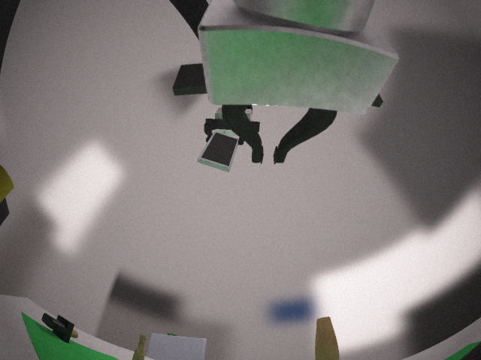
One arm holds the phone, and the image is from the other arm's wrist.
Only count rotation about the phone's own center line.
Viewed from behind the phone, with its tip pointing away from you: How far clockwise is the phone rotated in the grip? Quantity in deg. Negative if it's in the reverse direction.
-15
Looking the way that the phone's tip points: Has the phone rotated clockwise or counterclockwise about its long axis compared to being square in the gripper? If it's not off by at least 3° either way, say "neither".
counterclockwise
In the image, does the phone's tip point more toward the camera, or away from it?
toward
